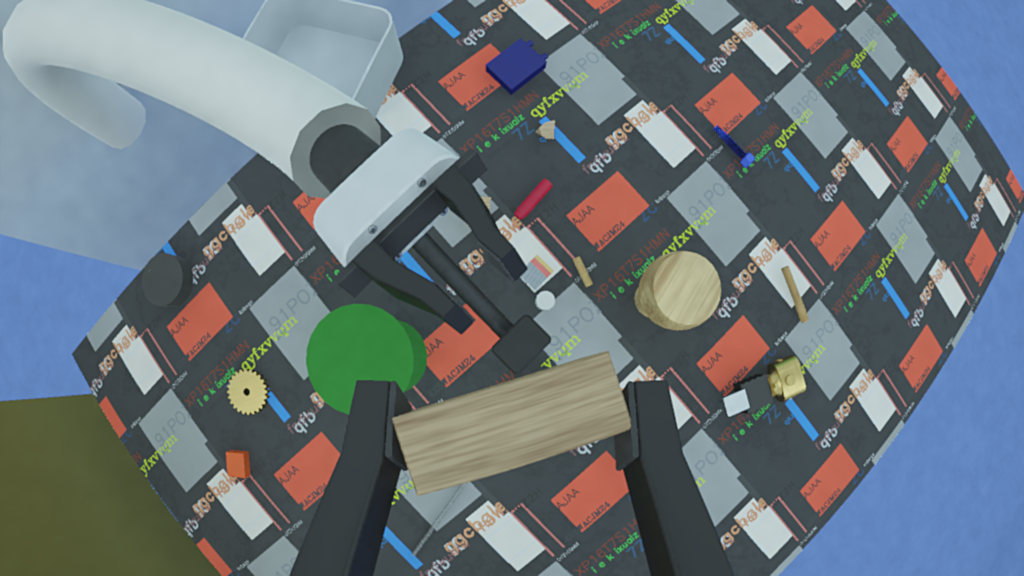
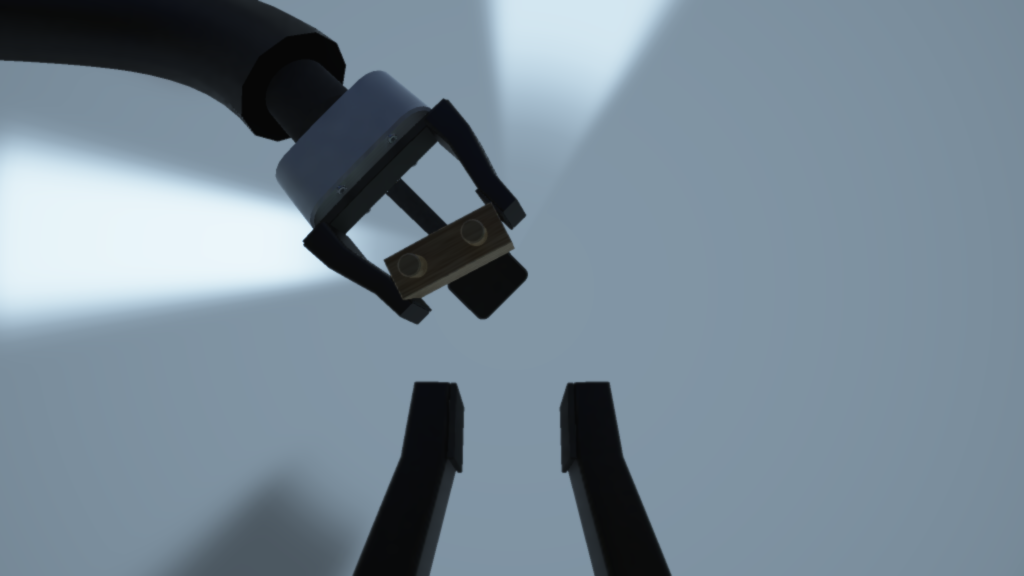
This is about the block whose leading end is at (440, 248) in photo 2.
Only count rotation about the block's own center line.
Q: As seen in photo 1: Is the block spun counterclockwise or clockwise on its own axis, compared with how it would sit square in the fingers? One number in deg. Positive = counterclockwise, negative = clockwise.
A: 18
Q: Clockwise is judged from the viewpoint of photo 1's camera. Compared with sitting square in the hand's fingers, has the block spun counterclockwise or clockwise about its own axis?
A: Counterclockwise
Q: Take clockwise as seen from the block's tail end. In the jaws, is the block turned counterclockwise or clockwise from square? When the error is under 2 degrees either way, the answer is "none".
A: Counterclockwise
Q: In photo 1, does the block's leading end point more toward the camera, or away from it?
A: Away
